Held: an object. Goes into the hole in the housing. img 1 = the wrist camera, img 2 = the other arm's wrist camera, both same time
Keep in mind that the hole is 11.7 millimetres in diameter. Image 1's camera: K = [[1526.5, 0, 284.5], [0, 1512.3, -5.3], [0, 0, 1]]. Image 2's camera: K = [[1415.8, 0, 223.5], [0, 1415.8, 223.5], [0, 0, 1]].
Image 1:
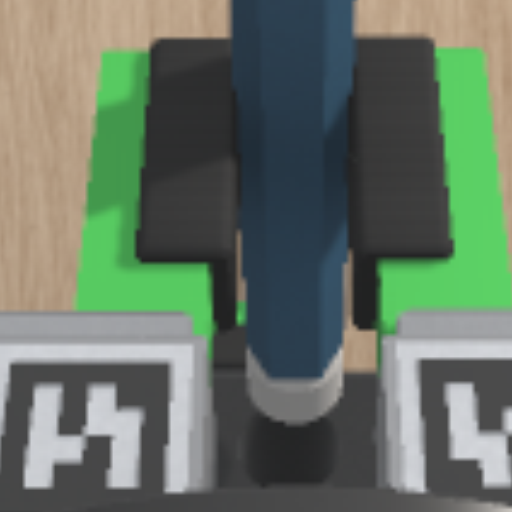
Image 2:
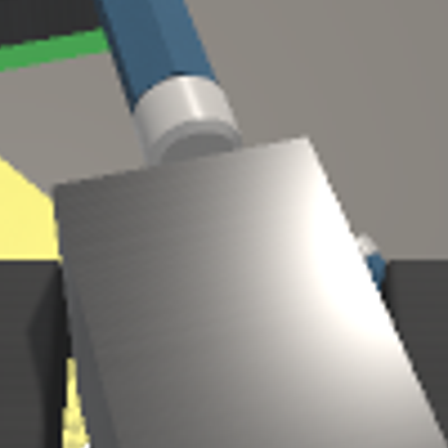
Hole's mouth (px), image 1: [289, 447]
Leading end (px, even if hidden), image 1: [295, 385]
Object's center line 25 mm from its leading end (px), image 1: [294, 258]
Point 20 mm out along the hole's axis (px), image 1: [288, 356]
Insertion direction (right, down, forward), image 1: [0.01, 0.70, 0.71]
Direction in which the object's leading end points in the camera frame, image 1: [0.01, 0.70, 0.71]
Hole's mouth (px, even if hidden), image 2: [193, 233]
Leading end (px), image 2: [197, 162]
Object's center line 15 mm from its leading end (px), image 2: [164, 71]
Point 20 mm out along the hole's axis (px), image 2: [148, 104]
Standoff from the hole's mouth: 9.2 mm
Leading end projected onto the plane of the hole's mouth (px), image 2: [220, 223]
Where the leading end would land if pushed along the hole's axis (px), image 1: [295, 425]

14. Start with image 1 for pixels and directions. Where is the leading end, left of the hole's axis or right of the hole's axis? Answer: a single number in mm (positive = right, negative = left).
+0.7

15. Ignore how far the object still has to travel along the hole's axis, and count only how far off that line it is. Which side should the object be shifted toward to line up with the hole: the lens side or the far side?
the lens side

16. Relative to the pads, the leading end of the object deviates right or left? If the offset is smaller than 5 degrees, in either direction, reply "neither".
neither
